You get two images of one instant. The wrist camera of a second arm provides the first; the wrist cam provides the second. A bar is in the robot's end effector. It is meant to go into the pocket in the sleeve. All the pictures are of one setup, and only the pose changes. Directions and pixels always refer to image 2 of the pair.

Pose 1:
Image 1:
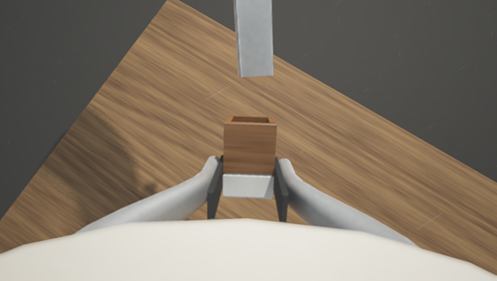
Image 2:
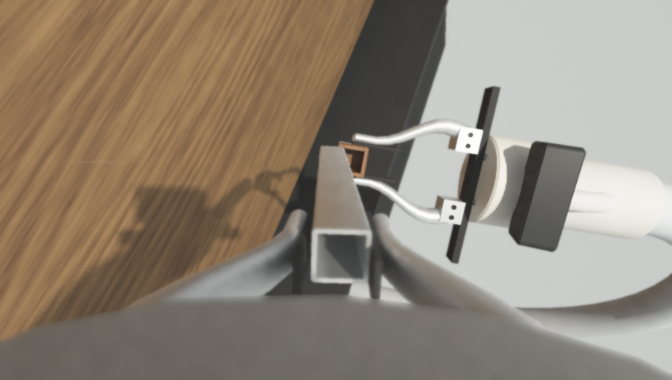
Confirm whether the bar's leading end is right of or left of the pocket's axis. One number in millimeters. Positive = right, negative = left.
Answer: -13.2
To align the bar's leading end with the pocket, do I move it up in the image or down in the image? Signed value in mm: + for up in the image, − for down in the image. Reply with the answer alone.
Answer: -3.5
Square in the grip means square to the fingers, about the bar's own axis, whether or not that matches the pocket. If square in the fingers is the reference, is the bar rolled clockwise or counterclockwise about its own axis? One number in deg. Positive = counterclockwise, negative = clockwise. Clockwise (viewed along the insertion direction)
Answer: 0
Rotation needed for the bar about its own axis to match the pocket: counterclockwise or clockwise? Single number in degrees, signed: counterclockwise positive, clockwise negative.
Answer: -7
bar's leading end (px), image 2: [331, 158]
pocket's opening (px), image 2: [351, 160]
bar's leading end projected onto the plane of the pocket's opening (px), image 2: [332, 155]
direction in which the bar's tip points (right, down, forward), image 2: [-0.03, -0.27, 0.96]

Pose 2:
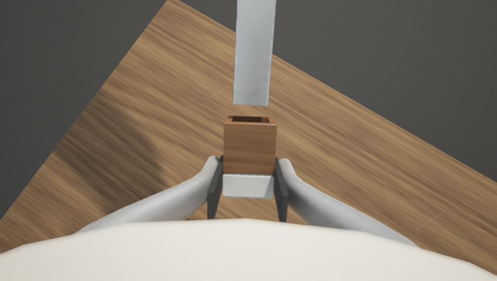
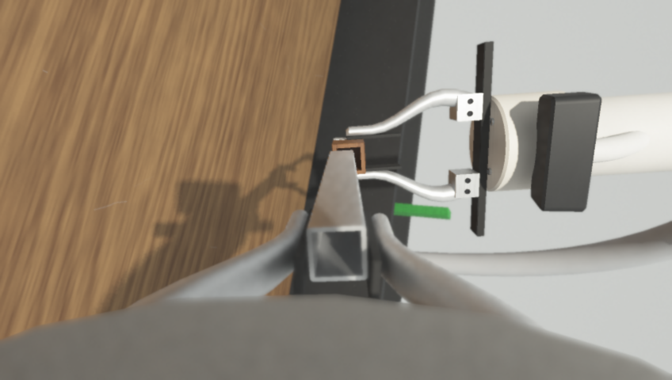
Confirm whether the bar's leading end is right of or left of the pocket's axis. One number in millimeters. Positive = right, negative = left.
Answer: -4.4
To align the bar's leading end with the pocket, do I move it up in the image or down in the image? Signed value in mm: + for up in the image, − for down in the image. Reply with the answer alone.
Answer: 0.6
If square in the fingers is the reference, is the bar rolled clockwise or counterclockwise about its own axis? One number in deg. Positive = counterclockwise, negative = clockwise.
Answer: 5
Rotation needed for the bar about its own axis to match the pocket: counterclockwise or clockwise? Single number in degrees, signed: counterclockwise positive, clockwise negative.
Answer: 1
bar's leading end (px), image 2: [342, 162]
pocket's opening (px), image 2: [349, 159]
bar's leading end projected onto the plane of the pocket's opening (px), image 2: [342, 160]
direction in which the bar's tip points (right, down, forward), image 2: [0.03, -0.25, 0.97]

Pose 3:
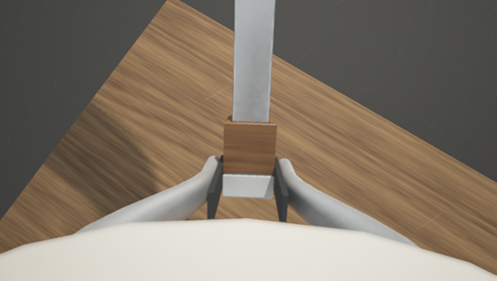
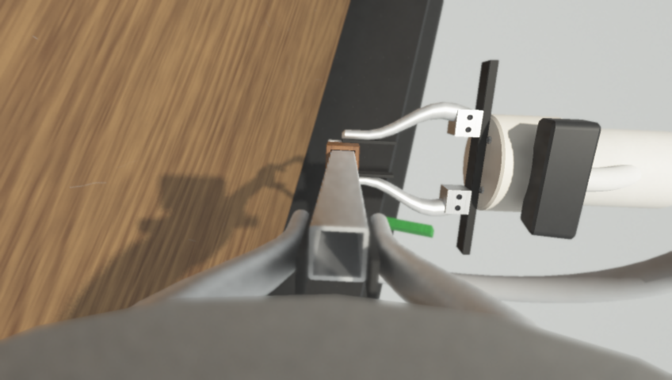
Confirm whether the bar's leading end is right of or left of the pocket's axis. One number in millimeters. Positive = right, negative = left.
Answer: 0.0
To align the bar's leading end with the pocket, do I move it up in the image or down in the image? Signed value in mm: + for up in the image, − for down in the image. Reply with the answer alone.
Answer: 0.0
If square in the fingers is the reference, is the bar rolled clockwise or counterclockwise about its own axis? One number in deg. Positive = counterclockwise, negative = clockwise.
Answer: 0
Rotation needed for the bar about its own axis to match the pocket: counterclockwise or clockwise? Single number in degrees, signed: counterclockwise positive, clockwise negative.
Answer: 0
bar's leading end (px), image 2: [342, 162]
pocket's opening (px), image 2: [342, 162]
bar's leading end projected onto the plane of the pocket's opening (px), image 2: [342, 162]
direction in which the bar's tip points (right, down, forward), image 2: [0.03, -0.25, 0.97]
